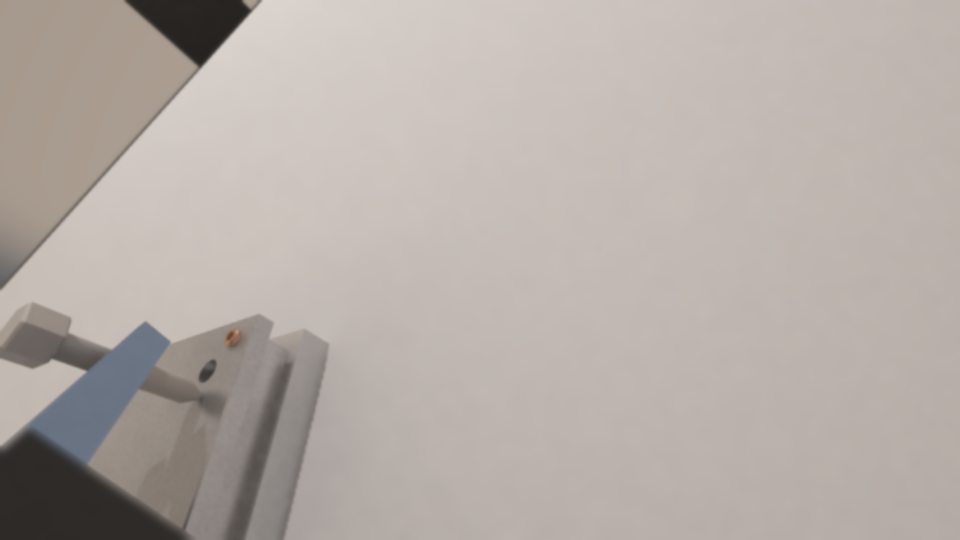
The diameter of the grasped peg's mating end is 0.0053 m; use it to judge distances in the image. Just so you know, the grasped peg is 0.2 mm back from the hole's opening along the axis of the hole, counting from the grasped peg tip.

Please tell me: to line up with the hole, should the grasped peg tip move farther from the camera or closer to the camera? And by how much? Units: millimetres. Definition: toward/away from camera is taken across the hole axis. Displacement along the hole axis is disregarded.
farther, 3.0 mm
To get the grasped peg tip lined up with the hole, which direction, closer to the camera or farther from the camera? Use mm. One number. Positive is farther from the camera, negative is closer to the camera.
3.0
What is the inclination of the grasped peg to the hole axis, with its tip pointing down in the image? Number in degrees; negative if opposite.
-2
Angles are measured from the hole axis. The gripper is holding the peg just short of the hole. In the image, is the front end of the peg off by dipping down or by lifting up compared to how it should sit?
up
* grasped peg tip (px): (198, 396)
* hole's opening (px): (207, 371)
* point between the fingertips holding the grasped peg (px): (129, 356)
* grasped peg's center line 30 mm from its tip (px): (51, 342)
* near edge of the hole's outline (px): (213, 373)
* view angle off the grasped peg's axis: 65°
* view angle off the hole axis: 63°
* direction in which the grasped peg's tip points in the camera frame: [0.56, 0.49, 0.67]
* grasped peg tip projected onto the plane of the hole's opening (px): (199, 396)
